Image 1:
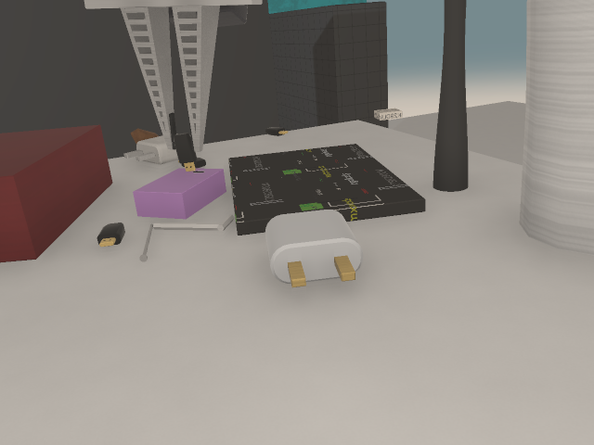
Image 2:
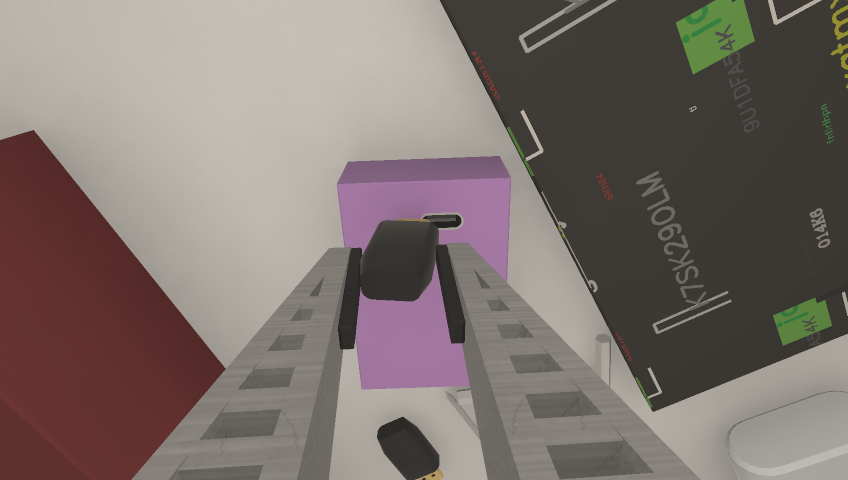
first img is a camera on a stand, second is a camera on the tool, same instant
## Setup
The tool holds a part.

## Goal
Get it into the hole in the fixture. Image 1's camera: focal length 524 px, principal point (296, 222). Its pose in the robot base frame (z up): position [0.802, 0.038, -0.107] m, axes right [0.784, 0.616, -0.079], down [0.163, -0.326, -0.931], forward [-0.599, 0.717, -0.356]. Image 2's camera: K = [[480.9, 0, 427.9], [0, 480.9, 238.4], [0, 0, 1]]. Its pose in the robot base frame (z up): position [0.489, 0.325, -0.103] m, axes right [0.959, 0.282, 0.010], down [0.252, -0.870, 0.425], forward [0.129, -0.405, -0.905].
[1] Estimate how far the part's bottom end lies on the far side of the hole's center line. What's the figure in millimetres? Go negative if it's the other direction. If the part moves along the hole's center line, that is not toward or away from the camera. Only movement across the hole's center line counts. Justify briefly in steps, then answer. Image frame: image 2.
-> Image 2: tip at (412, 223), hole at (441, 221)
Image 1: tip at (190, 170), hole at (198, 171)
Let g be the gap along the axis, d the offset away from image 2's camera, and s the offset to the right in image 2
s ≈ -6.6 mm
In image 2 it looks -0.2 mm out along the axis: 0.39 g + 0.92 d + 0.07 s = -0.2
In image 1 it looks 1.5 mm out along the axis: 0.97 g - 0.21 d - 0.13 s = 1.5
Solving: g = 0.7 mm, d = 0.0 mm
Answer: 0.0
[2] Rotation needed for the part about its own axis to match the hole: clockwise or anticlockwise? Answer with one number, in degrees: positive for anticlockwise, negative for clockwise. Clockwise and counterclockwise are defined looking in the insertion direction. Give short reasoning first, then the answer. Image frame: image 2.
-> Across its tip, its midline runs from (395, 222) to (430, 223)
Matched to the hole, that would run from (395, 223) to (430, 223)
So it's rolled about 1° clockwise
Answer: 1
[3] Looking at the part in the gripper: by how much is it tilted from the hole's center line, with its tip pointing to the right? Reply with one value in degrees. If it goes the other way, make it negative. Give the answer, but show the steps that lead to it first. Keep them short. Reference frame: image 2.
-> Tip at (412, 223)
20 mm back along its center line: (398, 264)
If it were straight, that would be at (410, 264)
The difference has a component of 12.7 px to the left
At about 5.26 px/mm, that's 12.7 / 5.26 = 2.4 mm
Its rear end leans asin(2.4 / 20) = 7° that way, so its tip points to the right
Answer: 7
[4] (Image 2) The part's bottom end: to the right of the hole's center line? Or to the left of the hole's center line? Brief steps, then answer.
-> Tip at (412, 223), hole at (441, 221)
Gap along the axis ≈ 0.6 mm
Pushed straight in, it lands at (412, 222)
Its miss has a component of 28.9 px to the left
Scale that way ≈ 4.37 px/mm
Offset = 28.9 / 4.37 = 6.6 mm
Answer: Left
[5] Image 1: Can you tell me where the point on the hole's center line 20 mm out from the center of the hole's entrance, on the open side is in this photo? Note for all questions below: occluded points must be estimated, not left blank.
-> (194, 145)
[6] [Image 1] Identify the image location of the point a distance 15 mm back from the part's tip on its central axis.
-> (185, 151)
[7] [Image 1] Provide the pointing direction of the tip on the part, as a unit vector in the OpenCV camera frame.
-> [0.19, 0.93, 0.31]
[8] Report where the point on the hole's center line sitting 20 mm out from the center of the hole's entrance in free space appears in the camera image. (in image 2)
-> (445, 262)
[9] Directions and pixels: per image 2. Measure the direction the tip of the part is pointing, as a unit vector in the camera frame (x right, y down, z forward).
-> [0.11, -0.42, 0.90]
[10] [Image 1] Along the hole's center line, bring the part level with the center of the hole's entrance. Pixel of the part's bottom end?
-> (191, 171)
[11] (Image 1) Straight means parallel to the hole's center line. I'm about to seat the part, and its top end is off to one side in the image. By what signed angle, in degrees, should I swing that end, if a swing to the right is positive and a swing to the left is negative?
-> 6°
